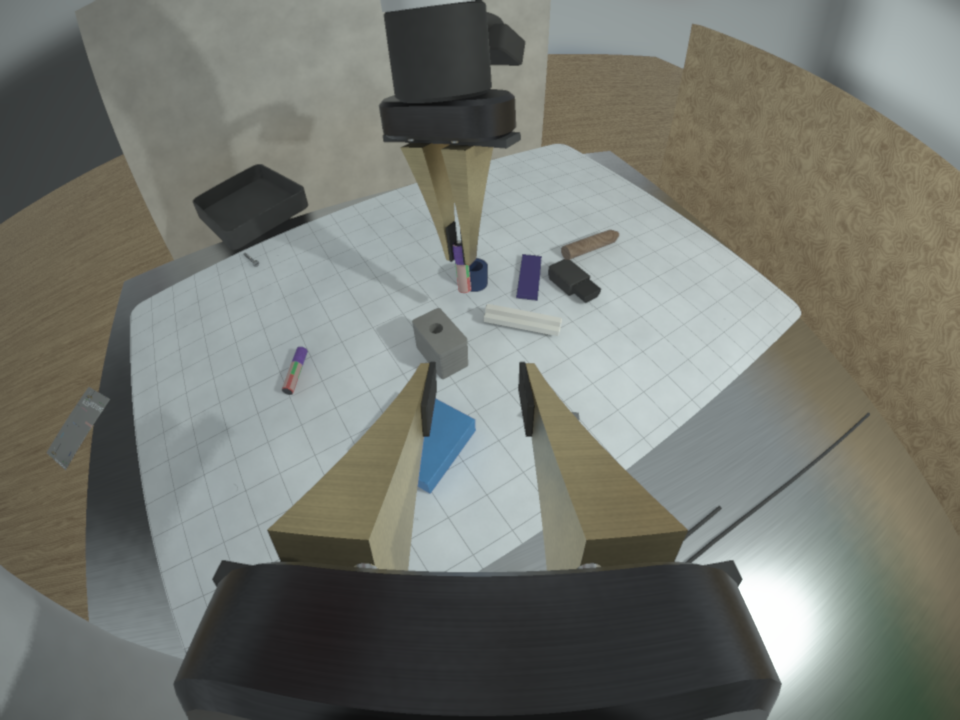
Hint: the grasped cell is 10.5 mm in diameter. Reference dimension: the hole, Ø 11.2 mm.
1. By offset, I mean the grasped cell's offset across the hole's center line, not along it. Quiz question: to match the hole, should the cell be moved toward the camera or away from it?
Toward it

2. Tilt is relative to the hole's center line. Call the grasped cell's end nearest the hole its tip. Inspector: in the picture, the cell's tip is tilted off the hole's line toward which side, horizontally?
Right

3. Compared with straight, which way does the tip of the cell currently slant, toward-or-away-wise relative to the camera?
Toward the camera

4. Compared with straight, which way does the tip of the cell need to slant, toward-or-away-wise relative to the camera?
Away from the camera

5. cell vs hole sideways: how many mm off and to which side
25.0 mm, right
